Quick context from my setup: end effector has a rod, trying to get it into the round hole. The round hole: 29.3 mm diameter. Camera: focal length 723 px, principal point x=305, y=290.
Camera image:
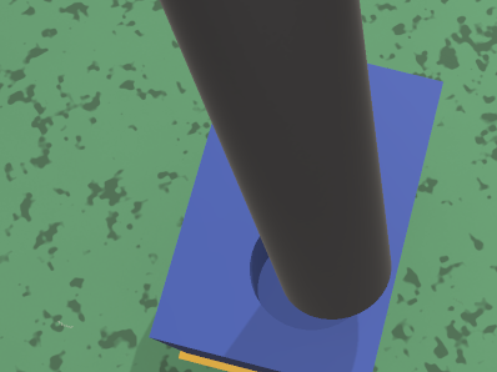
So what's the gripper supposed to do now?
Tilt the rod's tail end 9° right and 18° down in the image, pivoting on its leading end. Shift the rod 0.0052 m left and 0.0017 m up in the image. Then slide it straight in.
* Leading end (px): x=334, y=268
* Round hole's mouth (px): x=311, y=268
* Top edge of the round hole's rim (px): x=311, y=208
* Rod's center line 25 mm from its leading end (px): x=318, y=207
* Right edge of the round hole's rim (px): x=373, y=268
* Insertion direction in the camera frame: [0.00, 0.15, 0.99]

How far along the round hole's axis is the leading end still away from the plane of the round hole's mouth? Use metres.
Hard to tell from nearly end-on: roughly 0.0040 to 0.0220 m. A side view would help.
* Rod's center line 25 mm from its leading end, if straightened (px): x=340, y=243
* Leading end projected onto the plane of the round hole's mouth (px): x=333, y=275
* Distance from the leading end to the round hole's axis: 0.0054 m
